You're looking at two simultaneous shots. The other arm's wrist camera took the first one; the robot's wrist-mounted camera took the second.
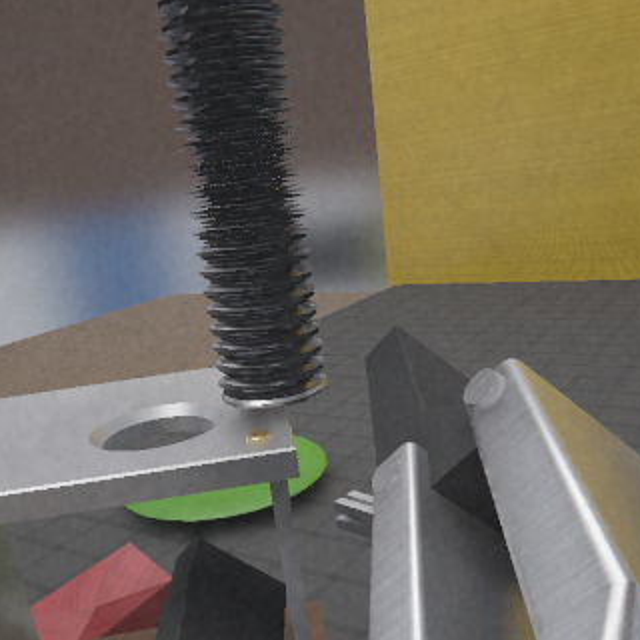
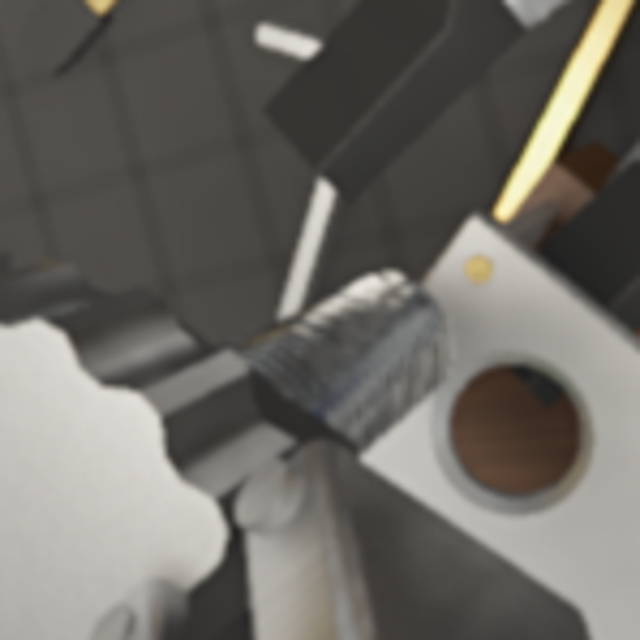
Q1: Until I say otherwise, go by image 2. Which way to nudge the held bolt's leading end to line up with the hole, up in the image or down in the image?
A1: Down
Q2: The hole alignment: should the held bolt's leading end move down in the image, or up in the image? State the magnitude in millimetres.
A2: Down, 12.3 mm
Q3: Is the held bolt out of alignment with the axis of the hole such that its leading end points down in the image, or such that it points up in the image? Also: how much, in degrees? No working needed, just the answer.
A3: Down, 0.6°
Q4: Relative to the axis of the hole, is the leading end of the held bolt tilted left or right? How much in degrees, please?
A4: 0.0°
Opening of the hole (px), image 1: [157, 425]
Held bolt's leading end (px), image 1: [274, 392]
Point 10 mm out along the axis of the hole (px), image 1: [146, 372]
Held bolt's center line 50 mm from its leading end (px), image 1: [231, 94]
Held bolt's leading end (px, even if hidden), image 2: [389, 342]
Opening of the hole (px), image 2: [511, 435]
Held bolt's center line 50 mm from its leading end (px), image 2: [265, 421]
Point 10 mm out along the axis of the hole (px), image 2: [497, 453]
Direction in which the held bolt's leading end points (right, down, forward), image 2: [0.44, -0.20, 0.88]
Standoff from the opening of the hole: 2.8 mm
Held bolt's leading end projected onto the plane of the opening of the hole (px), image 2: [395, 338]
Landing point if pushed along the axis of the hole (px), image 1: [276, 406]
